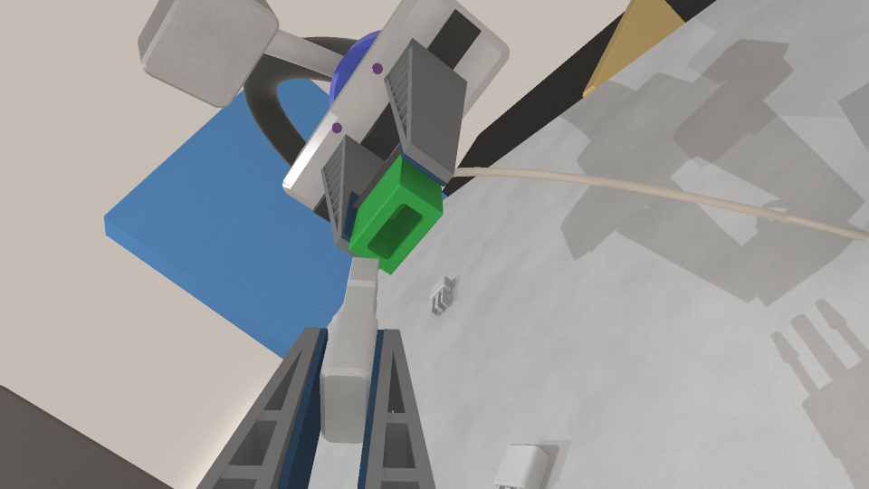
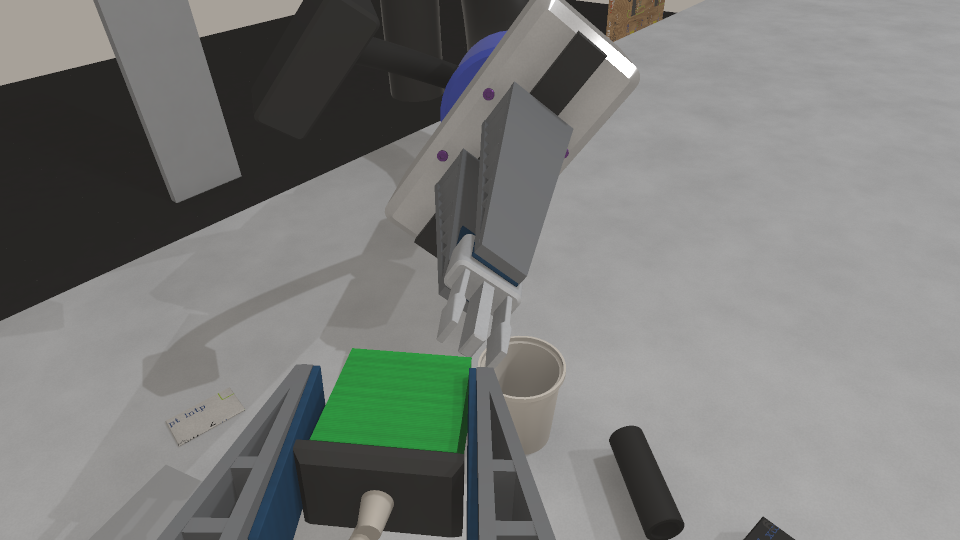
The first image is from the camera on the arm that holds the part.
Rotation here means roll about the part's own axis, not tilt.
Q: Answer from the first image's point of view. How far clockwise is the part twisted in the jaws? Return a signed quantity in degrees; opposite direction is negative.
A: 3
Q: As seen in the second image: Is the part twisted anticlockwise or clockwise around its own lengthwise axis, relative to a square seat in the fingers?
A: anticlockwise
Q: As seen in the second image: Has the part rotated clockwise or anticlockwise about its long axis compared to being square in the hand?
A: anticlockwise
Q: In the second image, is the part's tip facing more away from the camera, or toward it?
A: toward
